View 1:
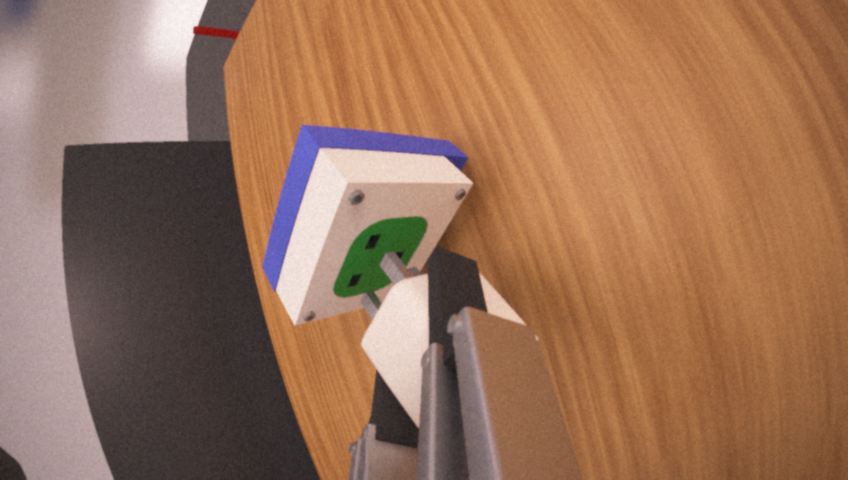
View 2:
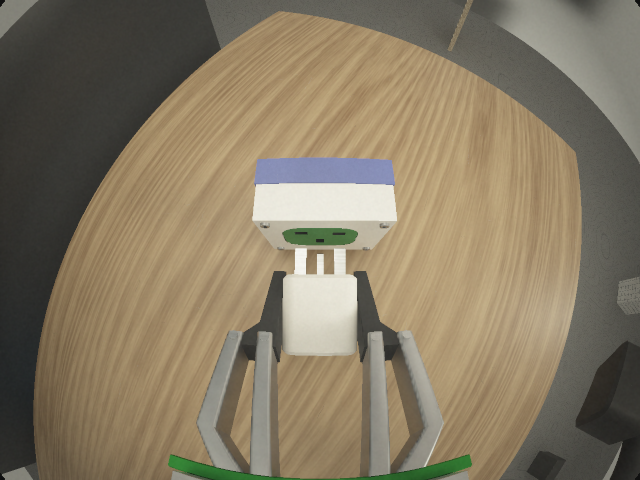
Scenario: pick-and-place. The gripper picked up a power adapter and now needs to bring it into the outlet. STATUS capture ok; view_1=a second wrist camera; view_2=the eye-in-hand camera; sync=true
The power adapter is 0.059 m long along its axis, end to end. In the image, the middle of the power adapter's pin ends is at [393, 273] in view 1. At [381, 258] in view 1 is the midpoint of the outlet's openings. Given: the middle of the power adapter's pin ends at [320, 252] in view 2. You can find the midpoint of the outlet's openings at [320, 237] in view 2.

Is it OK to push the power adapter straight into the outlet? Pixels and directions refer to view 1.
Yes. It's lined up and straight, so guide it straight in.
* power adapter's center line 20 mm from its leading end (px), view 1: [421, 310]
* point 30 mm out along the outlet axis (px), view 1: [422, 312]
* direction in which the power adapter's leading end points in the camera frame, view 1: [-0.58, -0.67, 0.47]
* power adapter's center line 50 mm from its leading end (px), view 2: [319, 334]
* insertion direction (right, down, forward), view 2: [0.00, -0.97, 0.26]
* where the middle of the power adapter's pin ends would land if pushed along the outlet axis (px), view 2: [320, 238]
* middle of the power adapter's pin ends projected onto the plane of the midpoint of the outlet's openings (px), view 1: [382, 258]
